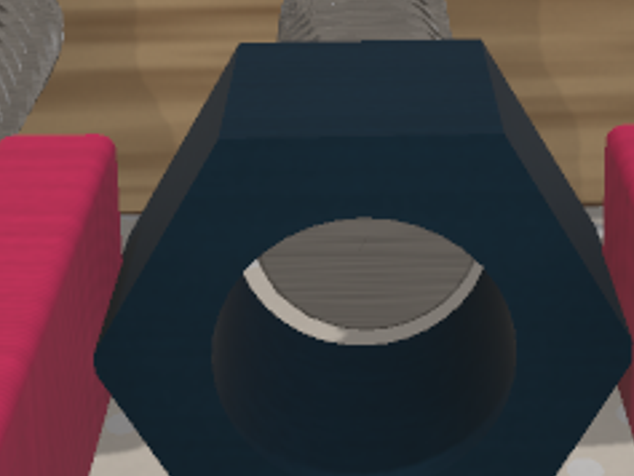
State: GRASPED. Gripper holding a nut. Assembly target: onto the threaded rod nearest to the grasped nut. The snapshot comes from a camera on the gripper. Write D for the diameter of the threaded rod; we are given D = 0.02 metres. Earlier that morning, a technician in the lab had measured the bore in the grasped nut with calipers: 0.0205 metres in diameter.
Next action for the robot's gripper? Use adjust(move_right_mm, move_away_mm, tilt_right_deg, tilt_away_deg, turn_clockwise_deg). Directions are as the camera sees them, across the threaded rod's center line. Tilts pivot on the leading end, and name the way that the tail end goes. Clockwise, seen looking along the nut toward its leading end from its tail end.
adjust(0.4, 1.9, 0, 0, 0)
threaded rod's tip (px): (367, 228)
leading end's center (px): (362, 229)
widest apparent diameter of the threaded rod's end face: 220 px
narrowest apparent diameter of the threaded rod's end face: 200 px
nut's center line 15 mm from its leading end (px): (364, 340)
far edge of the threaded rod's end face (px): (368, 327)
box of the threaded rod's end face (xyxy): [257, 127, 476, 327]
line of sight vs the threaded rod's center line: 29°
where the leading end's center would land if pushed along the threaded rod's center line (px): (362, 207)
